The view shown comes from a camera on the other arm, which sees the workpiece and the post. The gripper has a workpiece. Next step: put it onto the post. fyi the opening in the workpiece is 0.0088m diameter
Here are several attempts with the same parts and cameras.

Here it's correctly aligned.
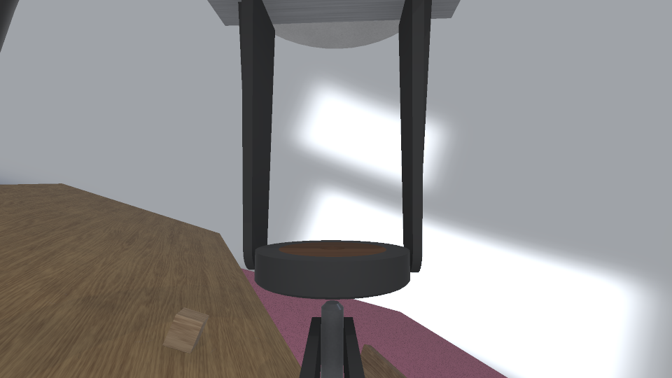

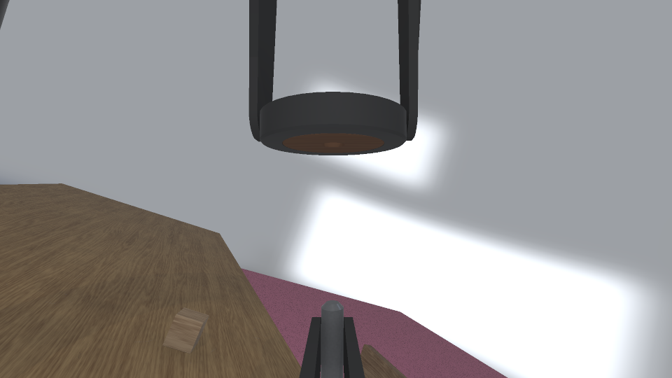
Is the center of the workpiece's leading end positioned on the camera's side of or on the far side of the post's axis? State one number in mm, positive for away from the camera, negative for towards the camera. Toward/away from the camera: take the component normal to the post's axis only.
2

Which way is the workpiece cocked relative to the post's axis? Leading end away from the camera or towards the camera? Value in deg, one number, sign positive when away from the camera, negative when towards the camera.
1.8

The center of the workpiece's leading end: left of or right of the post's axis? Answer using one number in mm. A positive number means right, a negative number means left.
0

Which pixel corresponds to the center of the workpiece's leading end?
[333, 144]

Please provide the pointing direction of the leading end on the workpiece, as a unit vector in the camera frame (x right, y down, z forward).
[0.00, 1.00, -0.04]

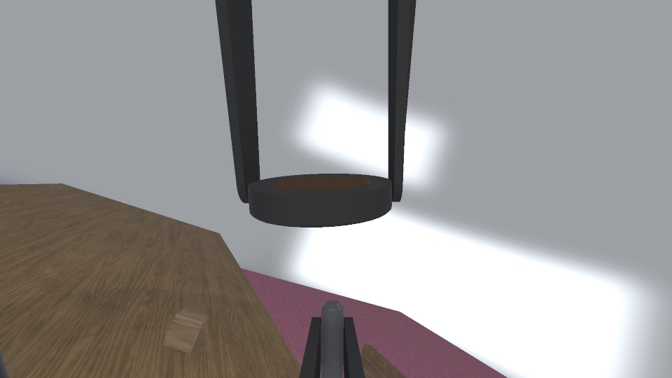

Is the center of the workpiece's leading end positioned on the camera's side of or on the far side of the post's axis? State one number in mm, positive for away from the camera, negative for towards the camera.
8

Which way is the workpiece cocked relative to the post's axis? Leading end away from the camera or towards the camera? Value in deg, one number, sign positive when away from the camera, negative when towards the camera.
13.7

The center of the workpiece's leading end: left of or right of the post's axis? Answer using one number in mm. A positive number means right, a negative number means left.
-4

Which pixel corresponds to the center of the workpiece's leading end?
[321, 207]

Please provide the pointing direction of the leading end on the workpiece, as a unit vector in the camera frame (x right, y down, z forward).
[0.02, 0.99, 0.17]

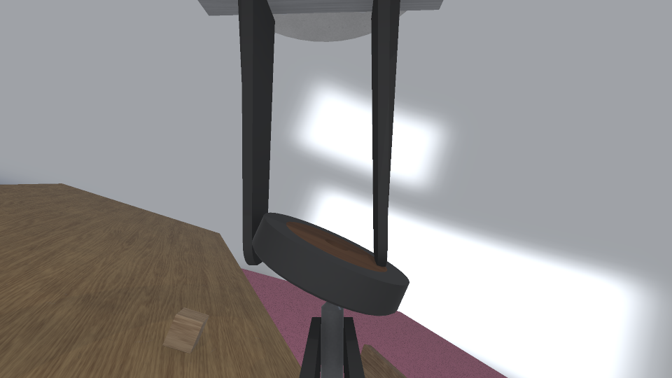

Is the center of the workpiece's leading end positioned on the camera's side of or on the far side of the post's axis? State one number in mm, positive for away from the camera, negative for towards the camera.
-2

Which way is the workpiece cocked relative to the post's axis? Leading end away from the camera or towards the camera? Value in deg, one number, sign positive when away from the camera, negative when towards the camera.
4.0

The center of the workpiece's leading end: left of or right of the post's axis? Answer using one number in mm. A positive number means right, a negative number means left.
-3

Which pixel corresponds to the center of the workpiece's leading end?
[324, 271]

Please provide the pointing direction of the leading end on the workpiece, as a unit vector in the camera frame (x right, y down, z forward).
[-0.41, 0.91, -0.01]
